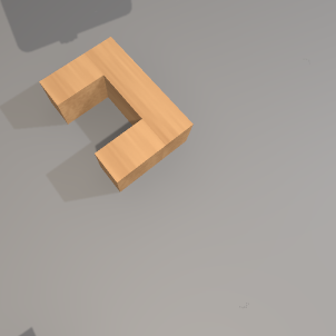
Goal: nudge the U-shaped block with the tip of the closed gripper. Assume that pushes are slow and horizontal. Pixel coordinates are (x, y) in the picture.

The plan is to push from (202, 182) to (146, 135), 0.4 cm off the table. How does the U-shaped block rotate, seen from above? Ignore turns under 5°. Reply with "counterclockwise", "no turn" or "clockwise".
no turn
